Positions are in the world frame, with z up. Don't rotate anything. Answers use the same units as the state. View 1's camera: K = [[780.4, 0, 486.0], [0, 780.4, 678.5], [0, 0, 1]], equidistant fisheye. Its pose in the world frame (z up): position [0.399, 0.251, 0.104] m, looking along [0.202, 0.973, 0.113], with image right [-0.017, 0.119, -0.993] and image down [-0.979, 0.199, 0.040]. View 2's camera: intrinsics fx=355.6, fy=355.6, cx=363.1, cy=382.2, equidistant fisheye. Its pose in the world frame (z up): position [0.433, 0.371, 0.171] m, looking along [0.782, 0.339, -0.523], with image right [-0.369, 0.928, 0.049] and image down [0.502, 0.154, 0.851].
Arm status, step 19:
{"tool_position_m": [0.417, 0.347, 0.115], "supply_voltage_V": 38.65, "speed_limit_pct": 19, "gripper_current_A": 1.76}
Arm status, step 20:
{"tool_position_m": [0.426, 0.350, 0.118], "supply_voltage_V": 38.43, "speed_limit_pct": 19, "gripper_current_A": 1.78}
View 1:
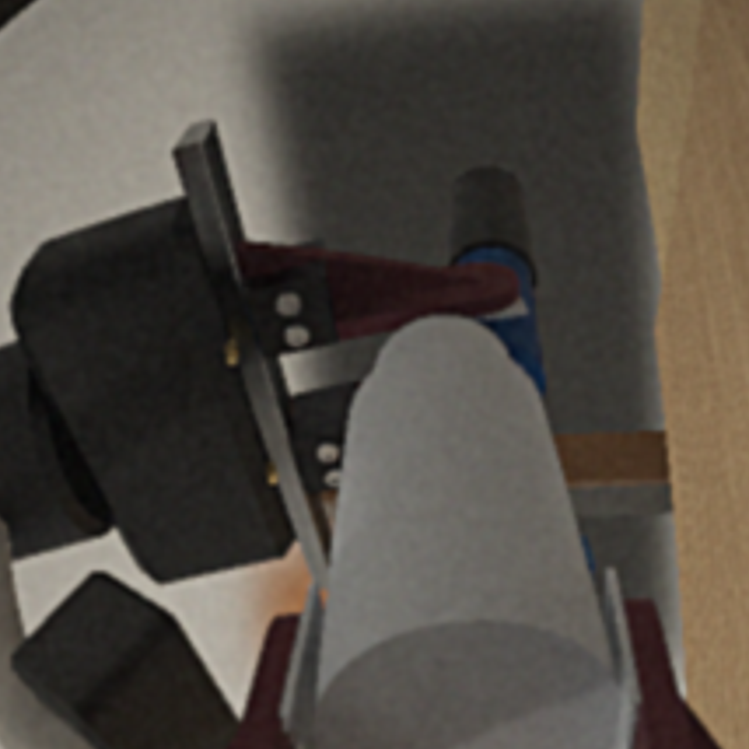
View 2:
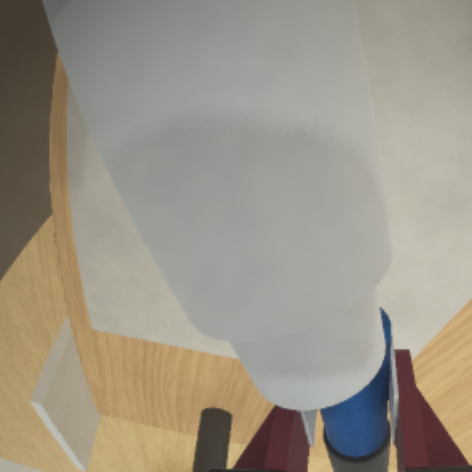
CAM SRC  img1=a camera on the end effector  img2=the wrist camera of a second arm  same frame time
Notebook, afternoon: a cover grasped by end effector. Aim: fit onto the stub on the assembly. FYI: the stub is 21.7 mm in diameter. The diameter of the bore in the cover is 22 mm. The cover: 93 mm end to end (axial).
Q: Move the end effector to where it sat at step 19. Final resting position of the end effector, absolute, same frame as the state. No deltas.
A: [0.417, 0.347, 0.115]
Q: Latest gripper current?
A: 1.78 A
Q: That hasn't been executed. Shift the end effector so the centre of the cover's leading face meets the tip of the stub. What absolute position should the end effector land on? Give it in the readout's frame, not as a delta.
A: [0.426, 0.356, 0.108]
